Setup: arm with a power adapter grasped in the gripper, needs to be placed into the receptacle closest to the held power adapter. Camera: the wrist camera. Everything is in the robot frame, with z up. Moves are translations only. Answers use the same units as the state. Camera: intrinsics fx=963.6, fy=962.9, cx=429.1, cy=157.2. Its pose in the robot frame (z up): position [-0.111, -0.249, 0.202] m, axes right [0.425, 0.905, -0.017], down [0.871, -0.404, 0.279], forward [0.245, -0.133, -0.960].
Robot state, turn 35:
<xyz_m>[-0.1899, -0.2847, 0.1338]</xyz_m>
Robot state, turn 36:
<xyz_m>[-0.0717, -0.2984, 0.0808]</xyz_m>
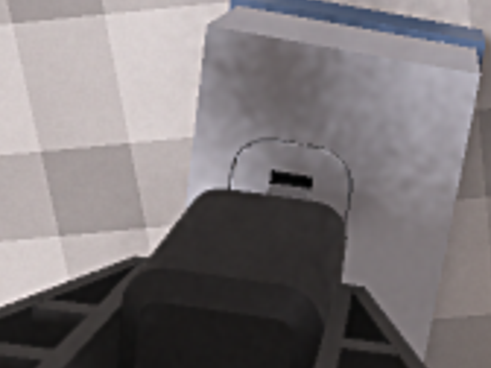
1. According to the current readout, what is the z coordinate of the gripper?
0.0808 m
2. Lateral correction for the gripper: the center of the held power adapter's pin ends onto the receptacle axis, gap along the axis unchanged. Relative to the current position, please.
[-0.0001, -0.0010, 0.0000]
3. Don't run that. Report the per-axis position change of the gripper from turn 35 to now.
[0.1182, -0.0137, -0.0530]
